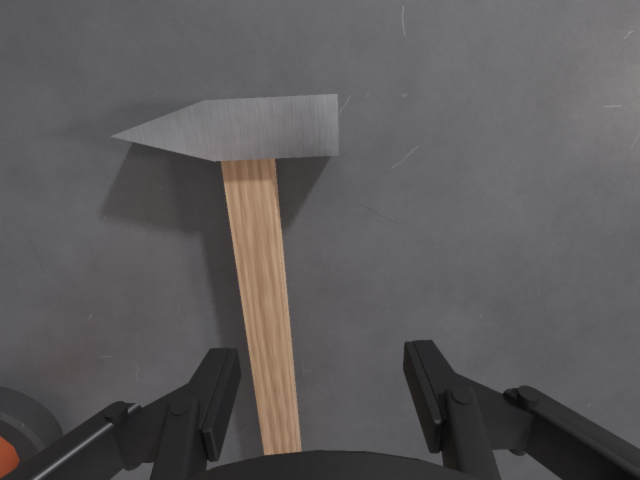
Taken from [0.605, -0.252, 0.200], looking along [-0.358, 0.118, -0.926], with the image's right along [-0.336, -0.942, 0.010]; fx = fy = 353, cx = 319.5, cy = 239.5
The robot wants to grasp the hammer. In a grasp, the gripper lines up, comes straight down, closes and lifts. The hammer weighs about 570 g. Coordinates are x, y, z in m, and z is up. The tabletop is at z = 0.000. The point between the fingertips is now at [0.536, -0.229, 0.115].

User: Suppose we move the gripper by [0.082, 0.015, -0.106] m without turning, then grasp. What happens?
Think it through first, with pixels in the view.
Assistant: Open fingertips: [186, 99] and [284, 95]
Their height above the table: 0.009 m
Way in: a finger hits the hammer at [283, 106].
Answer: A finger hits the hammer on the way in.
